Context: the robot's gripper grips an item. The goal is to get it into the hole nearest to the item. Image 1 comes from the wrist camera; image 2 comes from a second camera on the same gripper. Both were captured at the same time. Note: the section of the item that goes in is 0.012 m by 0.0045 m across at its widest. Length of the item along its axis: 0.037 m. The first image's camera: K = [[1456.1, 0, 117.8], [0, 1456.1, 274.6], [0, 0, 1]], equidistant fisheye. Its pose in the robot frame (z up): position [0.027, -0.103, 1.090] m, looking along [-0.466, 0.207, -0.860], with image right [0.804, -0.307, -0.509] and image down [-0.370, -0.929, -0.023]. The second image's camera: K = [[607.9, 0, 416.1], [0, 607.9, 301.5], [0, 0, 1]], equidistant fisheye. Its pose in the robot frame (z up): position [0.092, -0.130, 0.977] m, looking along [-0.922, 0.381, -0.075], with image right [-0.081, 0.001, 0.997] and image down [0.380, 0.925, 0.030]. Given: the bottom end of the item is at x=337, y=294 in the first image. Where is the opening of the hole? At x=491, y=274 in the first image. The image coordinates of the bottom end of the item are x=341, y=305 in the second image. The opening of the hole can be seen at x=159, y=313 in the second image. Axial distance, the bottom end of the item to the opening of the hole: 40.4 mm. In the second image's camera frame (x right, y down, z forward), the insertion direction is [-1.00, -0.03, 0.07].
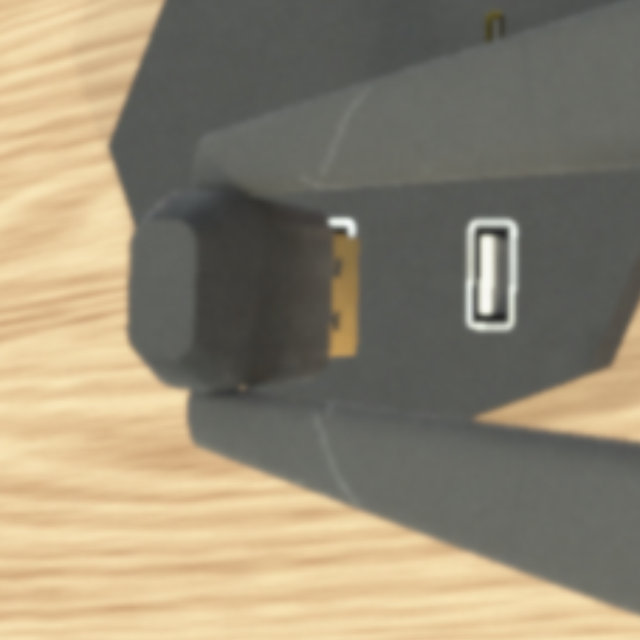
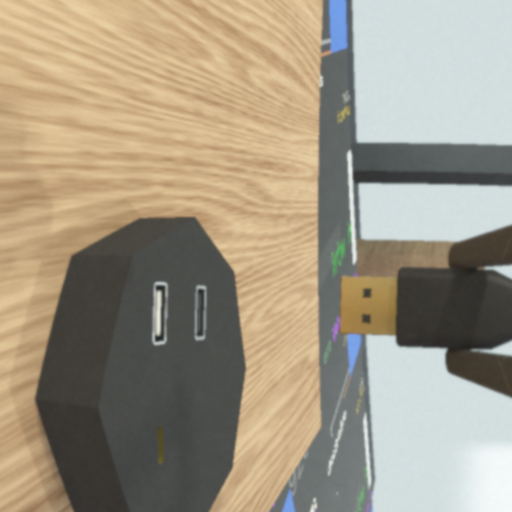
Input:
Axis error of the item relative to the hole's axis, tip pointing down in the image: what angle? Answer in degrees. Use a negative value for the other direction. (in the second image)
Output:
0
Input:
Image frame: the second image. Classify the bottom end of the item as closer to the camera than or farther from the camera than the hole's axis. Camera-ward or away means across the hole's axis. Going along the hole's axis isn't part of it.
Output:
Farther
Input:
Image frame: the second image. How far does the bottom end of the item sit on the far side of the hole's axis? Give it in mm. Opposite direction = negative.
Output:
4.7
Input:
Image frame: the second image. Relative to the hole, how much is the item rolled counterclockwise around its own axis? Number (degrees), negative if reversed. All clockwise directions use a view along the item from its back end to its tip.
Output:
0
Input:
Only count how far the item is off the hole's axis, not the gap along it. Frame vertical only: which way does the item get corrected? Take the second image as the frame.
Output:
Toward the bottom
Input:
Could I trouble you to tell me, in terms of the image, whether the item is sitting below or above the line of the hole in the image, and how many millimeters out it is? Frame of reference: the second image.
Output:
Above, 3.2 mm
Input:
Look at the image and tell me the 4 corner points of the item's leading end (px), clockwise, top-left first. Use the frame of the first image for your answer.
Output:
x=319, y=235, x=360, y=236, x=356, y=354, x=315, y=352
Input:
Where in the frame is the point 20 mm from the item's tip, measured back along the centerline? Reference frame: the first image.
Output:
x=254, y=292
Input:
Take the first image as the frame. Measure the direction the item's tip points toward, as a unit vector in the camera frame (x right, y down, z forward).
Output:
[0.51, 0.02, 0.86]
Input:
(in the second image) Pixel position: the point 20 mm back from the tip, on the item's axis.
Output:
x=436, y=308
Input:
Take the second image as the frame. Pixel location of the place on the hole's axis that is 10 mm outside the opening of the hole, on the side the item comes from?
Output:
x=200, y=314
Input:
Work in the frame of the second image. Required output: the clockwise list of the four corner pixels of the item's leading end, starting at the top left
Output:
x=340, y=276, x=344, y=277, x=343, y=333, x=338, y=333
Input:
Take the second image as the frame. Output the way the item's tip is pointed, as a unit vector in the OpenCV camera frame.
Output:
[-1.00, -0.03, 0.07]
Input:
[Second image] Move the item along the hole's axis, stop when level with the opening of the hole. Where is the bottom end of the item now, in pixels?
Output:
x=169, y=299
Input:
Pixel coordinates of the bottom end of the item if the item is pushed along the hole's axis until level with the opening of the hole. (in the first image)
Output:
x=455, y=298
